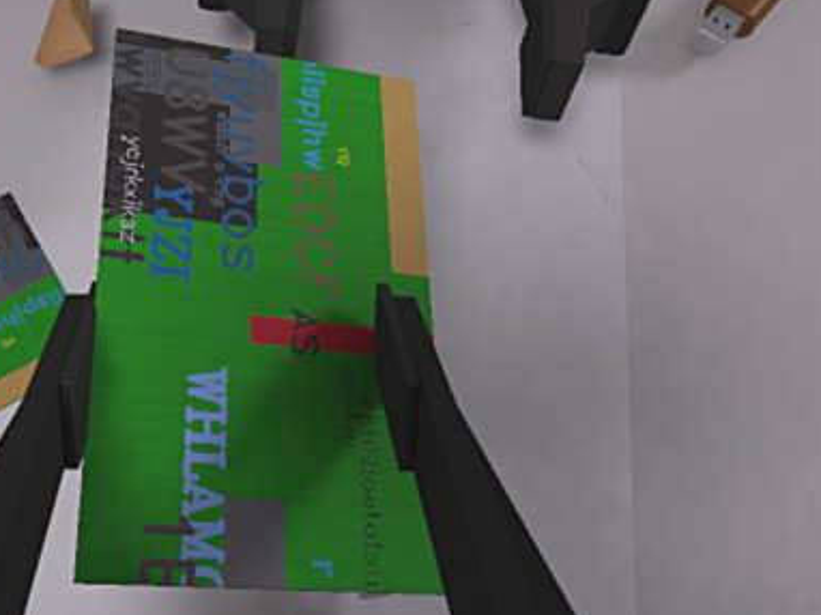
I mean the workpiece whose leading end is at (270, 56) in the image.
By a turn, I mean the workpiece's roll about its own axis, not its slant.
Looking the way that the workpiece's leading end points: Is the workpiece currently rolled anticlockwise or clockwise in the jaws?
clockwise

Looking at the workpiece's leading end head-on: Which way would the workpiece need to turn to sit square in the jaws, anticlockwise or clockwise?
clockwise

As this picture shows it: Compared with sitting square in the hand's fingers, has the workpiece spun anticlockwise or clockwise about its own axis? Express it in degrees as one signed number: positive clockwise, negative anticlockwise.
17

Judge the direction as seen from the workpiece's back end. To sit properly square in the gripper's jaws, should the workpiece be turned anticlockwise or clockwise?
anticlockwise
